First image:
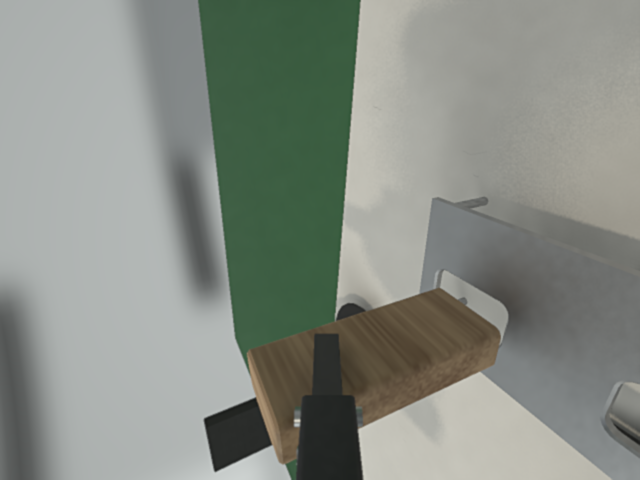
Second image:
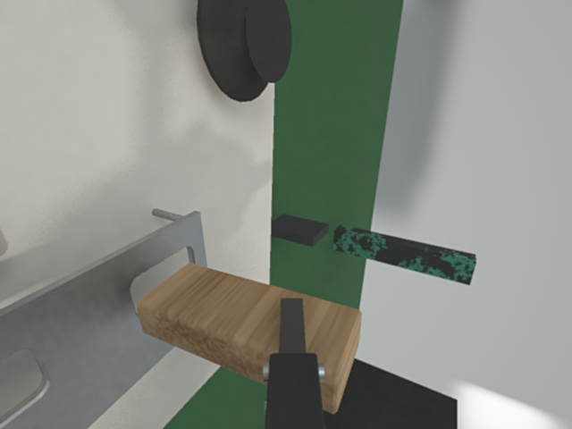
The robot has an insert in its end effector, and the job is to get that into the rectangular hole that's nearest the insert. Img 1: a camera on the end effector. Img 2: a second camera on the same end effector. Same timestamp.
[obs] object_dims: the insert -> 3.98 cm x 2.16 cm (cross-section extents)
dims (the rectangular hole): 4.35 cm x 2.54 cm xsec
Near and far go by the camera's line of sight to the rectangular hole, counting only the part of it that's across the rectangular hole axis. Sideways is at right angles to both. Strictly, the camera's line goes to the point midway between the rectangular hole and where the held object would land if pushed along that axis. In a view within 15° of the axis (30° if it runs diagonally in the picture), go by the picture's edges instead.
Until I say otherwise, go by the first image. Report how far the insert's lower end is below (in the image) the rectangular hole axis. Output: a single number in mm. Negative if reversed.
7
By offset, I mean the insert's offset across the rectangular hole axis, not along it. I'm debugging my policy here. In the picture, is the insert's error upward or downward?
Downward
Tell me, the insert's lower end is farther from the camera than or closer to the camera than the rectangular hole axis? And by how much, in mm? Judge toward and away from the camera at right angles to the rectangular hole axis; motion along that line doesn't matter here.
Closer, 6 mm
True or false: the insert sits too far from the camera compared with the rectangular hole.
False
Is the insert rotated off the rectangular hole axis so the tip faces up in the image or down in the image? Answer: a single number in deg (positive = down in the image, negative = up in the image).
1
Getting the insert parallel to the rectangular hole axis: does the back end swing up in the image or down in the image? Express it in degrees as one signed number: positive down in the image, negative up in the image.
1
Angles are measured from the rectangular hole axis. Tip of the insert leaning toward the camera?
Yes
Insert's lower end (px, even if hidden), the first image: (464, 323)
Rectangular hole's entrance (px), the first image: (465, 306)
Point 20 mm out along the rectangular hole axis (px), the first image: (436, 318)
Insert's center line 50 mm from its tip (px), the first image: (375, 358)
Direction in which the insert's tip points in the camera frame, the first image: [0.91, -0.20, 0.38]
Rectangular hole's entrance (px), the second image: (167, 280)
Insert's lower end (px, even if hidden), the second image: (168, 295)
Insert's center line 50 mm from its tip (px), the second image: (247, 322)
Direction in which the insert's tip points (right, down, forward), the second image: [-0.91, -0.15, 0.40]
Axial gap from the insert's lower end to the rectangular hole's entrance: 11 mm
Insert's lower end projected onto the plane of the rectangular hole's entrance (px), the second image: (154, 289)
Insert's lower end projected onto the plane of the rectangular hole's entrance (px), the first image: (480, 316)
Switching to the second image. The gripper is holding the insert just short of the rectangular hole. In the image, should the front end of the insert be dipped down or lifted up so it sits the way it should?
up
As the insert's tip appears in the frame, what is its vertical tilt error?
Tip tilted down
